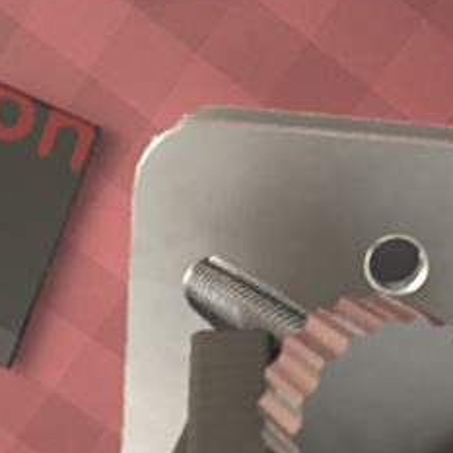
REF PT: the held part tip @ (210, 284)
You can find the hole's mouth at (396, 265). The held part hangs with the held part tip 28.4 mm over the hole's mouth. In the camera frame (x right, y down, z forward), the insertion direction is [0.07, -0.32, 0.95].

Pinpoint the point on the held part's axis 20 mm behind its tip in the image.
(279, 336)
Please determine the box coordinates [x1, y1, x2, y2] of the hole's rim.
[368, 238, 424, 291]
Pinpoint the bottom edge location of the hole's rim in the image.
(394, 291)
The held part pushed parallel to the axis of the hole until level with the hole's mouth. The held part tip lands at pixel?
(226, 233)
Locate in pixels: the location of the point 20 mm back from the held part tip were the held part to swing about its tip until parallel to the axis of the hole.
(194, 338)
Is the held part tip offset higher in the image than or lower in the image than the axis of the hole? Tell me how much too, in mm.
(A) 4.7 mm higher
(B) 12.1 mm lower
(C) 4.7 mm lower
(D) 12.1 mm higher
A
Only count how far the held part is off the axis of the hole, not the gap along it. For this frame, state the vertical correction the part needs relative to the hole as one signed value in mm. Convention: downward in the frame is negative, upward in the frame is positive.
-4.7 mm
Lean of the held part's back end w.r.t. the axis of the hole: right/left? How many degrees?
26.5° right
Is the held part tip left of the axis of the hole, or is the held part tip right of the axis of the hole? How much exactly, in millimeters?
27.0 mm left
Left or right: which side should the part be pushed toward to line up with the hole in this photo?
right
